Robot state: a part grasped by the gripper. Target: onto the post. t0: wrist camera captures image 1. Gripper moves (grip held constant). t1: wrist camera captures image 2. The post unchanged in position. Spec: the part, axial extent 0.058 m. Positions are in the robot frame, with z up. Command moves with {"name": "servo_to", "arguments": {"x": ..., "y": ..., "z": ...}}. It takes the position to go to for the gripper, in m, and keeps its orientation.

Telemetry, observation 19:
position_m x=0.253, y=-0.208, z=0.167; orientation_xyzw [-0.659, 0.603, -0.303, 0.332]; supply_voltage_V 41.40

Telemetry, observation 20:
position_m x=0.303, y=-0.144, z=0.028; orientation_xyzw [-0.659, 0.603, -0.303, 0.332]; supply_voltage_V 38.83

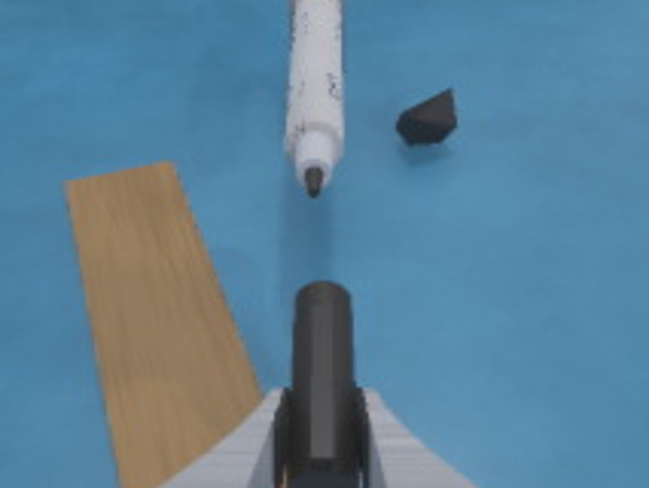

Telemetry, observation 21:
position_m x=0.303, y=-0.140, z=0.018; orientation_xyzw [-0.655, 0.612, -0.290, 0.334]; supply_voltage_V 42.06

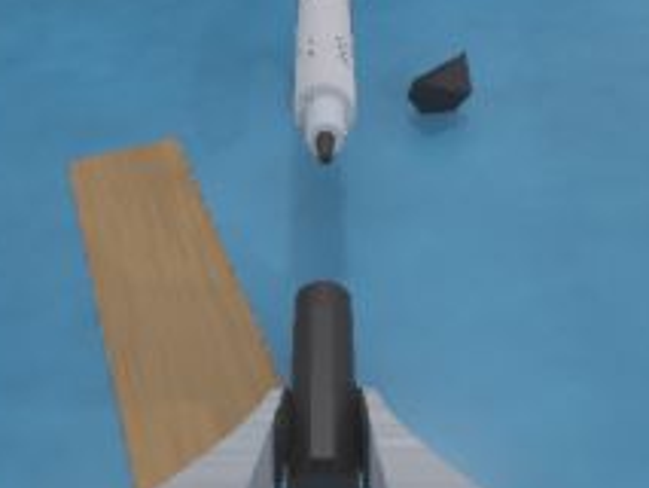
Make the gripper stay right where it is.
{"name": "servo_to", "arguments": {"x": 0.303, "y": -0.140, "z": 0.018}}
